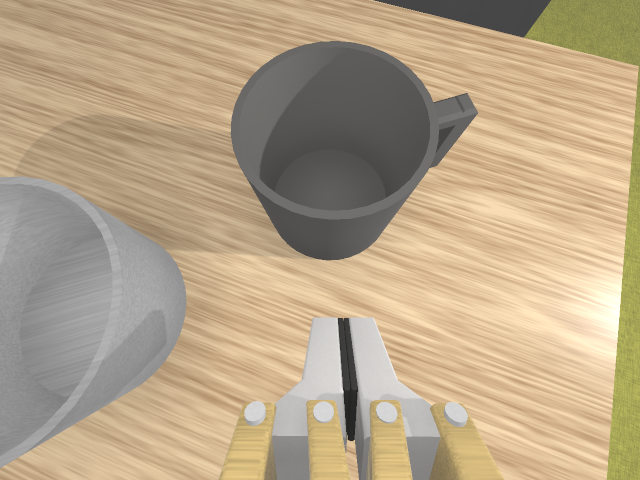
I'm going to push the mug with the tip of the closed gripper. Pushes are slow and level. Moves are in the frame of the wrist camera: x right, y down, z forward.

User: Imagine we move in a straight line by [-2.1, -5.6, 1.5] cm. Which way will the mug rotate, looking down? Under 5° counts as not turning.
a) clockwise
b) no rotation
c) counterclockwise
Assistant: a

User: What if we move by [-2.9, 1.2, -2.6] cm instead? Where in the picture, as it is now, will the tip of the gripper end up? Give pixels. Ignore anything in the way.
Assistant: [239, 426]

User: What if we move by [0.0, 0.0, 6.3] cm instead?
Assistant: [333, 301]

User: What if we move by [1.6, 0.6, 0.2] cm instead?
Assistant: [386, 356]
